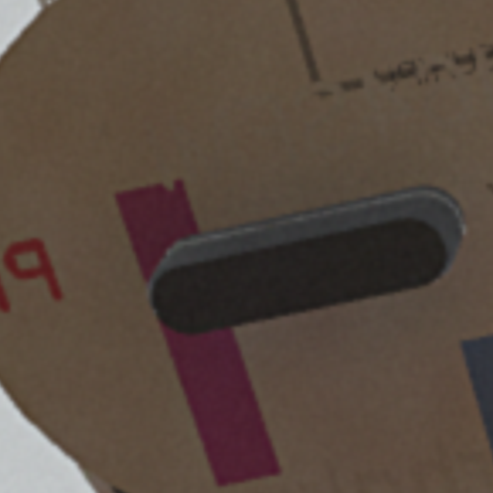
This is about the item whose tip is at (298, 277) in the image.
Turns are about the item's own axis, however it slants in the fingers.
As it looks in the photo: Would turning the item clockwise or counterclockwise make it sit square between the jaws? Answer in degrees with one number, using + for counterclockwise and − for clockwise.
18

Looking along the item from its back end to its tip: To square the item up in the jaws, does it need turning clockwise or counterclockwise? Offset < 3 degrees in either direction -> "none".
clockwise
